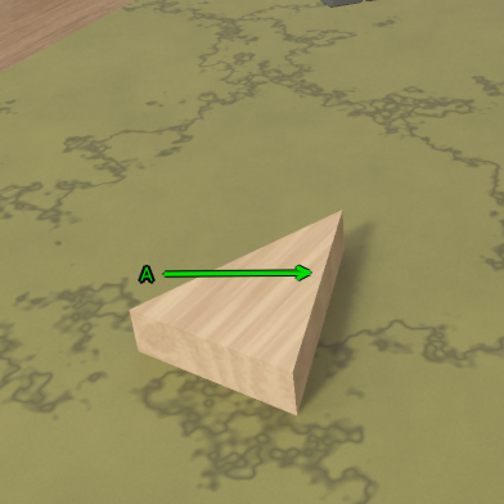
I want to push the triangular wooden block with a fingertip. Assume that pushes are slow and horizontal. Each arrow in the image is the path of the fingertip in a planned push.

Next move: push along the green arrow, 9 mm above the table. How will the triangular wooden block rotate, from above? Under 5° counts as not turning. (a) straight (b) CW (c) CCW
b

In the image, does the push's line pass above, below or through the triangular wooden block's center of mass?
Above it

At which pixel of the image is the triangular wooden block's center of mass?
[260, 311]

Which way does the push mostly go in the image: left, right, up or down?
right
